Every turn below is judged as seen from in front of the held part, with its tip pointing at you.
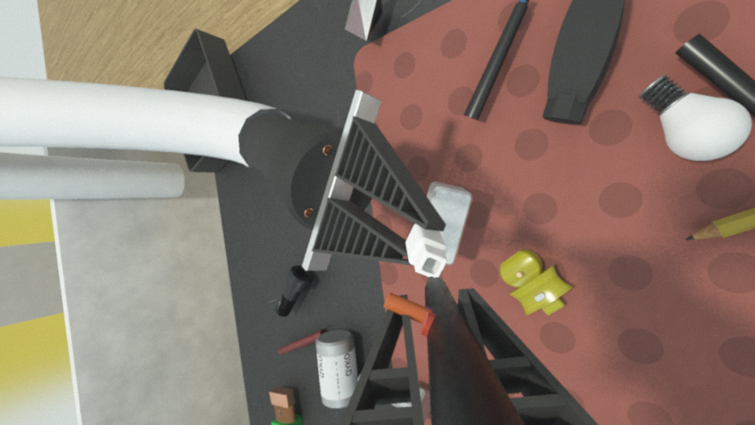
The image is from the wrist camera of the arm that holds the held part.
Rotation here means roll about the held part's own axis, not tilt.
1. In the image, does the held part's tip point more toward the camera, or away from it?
away
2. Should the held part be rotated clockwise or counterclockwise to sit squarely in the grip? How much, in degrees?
clockwise, 28 degrees
